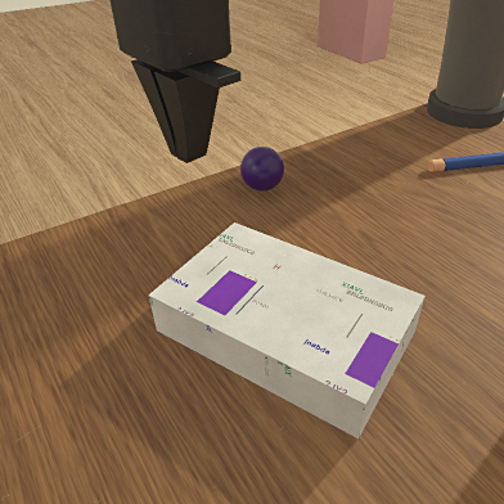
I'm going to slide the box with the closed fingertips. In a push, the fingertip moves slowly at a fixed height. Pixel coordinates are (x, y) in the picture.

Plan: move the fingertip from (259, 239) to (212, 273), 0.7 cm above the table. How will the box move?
It slides, and turns counterclockwise by about 25° (seen from above).
